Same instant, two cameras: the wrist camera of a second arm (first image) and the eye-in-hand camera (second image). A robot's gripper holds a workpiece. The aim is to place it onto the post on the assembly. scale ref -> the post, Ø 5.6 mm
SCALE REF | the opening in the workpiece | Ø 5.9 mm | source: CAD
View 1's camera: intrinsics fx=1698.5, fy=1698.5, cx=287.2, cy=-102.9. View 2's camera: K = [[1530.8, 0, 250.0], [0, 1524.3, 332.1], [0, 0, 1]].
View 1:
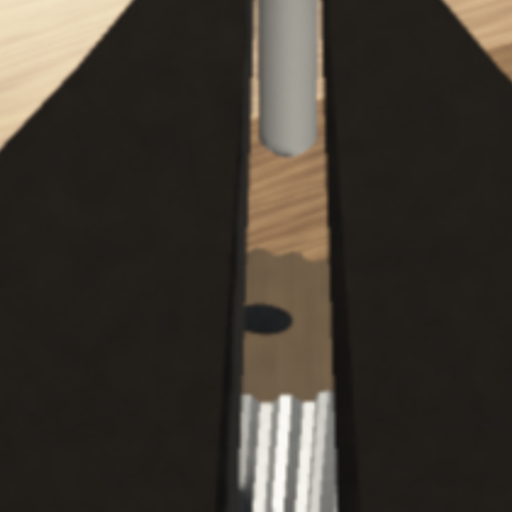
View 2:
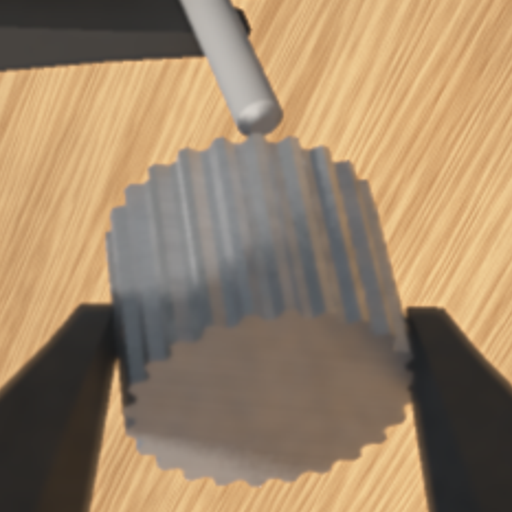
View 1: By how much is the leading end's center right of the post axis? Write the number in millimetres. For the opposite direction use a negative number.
-2.5

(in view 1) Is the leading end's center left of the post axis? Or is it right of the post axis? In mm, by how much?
Left, 2.5 mm

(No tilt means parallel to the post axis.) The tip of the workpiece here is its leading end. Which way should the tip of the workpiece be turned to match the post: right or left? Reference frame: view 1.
Left

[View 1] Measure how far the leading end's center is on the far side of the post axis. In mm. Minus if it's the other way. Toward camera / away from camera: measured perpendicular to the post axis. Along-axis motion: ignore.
-6.7

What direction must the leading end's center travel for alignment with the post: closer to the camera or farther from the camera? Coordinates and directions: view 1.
Farther

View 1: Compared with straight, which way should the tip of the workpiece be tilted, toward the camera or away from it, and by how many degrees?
Toward the camera, 9°

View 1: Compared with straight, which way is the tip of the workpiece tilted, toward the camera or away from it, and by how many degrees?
Away from the camera, 9°

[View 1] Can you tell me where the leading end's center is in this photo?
(262, 319)

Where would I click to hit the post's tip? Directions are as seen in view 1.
(287, 148)

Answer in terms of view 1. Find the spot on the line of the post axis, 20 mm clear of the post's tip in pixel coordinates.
(287, 317)

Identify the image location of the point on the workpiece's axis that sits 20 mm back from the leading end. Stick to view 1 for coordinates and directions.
(250, 500)

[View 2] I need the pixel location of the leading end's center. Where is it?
(241, 232)

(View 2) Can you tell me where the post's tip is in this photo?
(263, 126)

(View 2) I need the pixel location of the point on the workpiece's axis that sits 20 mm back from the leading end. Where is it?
(267, 379)

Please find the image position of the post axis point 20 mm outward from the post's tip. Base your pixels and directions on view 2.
(319, 250)

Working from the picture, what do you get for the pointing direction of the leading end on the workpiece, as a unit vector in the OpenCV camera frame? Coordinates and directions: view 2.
[-0.13, -0.78, 0.61]

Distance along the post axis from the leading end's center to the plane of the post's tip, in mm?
15.0 mm

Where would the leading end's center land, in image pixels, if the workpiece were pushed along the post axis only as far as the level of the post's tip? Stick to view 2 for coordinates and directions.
(203, 139)

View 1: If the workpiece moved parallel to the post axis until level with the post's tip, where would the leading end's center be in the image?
(261, 187)

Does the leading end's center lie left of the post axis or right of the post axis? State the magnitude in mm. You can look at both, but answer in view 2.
Left, 6.9 mm

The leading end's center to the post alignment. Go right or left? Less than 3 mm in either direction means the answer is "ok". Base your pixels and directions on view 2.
Right
